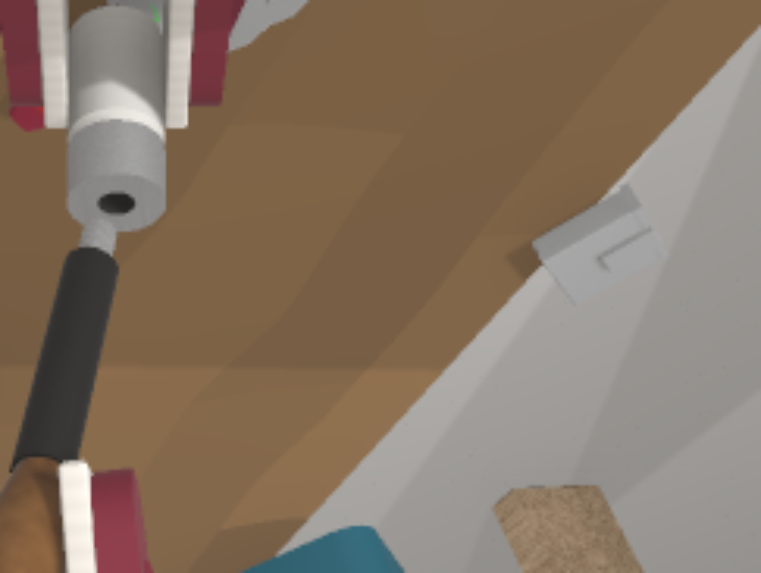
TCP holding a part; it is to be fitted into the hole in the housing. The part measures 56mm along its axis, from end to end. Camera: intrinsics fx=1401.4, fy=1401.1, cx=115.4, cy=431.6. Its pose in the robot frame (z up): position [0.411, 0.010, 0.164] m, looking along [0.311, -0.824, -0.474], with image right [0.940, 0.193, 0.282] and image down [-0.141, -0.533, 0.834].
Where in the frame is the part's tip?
(99, 232)
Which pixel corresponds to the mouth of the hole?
(116, 203)
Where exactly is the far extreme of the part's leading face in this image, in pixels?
(99, 245)
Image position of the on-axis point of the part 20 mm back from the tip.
(68, 364)
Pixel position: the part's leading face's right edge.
(116, 233)
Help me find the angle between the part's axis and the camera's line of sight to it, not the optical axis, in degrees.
39.7
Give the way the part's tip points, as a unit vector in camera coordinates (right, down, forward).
[0.14, -0.72, 0.68]
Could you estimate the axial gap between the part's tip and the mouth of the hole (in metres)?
0.0035
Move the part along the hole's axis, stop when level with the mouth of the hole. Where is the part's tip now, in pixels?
(99, 204)
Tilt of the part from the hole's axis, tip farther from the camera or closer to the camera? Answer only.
Farther
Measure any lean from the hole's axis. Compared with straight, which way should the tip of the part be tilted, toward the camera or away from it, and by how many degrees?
Toward the camera, 16.4°
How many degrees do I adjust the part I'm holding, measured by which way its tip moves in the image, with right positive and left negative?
-8.5°
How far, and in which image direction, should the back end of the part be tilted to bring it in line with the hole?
8.5° to the right
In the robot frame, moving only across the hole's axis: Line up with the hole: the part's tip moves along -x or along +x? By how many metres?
0.0016 m +x
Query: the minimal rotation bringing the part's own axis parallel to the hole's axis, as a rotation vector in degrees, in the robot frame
[13, 12, 5]
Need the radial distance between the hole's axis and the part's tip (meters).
0.0018
